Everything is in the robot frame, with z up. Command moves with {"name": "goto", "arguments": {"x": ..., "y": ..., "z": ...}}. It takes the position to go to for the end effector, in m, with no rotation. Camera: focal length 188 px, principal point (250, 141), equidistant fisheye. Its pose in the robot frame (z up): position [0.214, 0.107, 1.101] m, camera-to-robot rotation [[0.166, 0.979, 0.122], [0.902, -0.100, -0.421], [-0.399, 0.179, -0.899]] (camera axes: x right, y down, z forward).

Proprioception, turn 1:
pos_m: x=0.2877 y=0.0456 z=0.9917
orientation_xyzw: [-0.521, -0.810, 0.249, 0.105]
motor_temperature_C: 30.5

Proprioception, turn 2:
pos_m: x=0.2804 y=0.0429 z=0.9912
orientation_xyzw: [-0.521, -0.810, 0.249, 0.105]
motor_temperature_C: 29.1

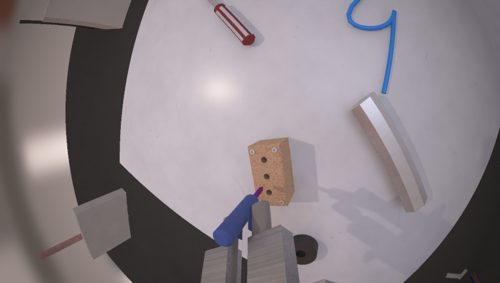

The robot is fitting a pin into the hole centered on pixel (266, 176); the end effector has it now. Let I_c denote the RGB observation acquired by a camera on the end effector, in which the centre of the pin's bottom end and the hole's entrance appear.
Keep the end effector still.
{"name": "goto", "arguments": {"x": 0.2804, "y": 0.0429, "z": 0.9912}}
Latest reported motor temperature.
29.1 C
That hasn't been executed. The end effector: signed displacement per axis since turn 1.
x=-0.0073 y=-0.0027 z=-0.0005
